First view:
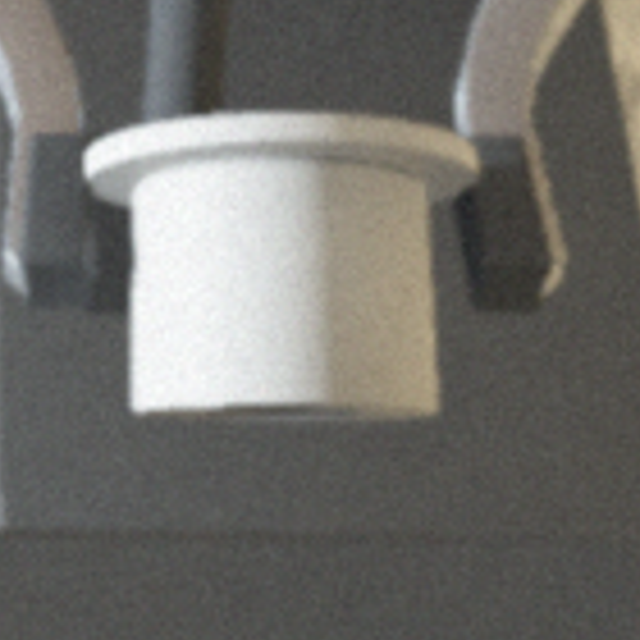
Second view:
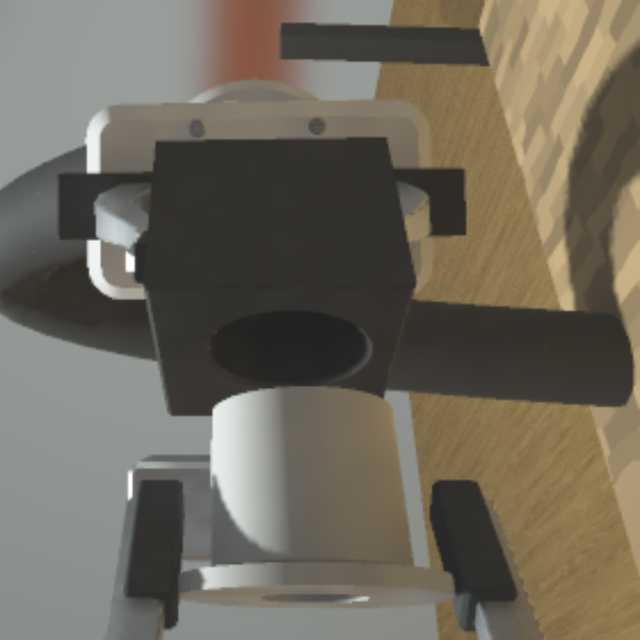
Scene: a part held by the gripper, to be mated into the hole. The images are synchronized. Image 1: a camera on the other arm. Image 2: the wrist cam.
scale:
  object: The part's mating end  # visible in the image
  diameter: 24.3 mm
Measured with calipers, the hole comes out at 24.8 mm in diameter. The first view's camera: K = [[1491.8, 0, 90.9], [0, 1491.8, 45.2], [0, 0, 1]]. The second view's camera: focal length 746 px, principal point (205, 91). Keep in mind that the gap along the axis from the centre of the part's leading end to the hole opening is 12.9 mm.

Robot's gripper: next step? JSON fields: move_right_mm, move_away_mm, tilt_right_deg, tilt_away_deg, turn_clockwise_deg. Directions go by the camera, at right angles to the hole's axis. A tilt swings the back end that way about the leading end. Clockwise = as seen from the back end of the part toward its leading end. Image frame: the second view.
{"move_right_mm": -1.4, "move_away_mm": 8.6, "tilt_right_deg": 0, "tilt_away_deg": -7, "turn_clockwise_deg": 0}
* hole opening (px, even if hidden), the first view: (288, 570)
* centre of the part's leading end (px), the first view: (284, 412)
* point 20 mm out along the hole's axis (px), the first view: (278, 299)
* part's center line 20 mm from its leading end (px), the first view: (278, 170)
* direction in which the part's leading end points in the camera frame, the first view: [-0.01, 0.96, -0.29]
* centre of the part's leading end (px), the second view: (301, 413)
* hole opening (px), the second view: (287, 353)
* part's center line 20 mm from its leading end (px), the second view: (312, 590)
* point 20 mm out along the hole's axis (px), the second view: (296, 491)
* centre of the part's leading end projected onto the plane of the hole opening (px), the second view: (295, 325)
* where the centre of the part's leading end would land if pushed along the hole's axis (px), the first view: (290, 580)
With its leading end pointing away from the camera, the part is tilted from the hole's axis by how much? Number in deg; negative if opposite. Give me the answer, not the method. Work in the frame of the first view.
7
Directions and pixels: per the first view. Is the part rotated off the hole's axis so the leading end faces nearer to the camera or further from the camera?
further
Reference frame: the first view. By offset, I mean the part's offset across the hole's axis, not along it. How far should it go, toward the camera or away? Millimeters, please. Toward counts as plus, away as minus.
+9 mm
